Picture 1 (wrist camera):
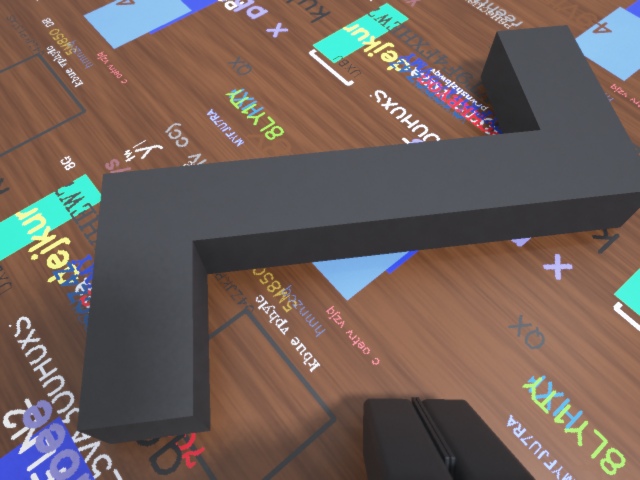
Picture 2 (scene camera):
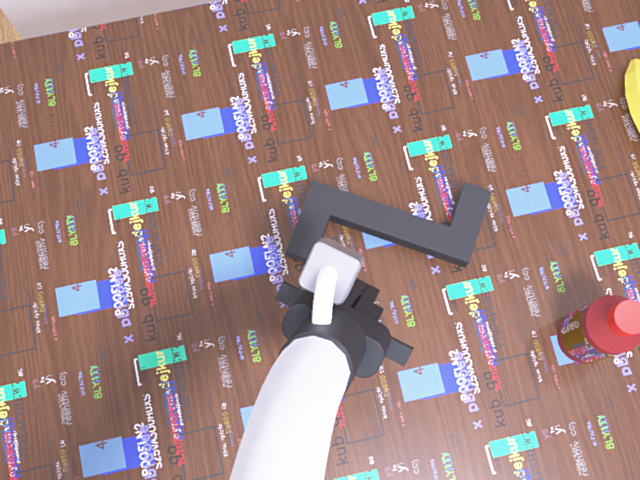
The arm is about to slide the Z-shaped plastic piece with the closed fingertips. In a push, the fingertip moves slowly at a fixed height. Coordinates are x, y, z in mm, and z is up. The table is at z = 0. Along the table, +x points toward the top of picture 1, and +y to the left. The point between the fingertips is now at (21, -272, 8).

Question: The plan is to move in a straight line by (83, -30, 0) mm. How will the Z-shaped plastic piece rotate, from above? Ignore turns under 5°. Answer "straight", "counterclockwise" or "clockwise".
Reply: counterclockwise
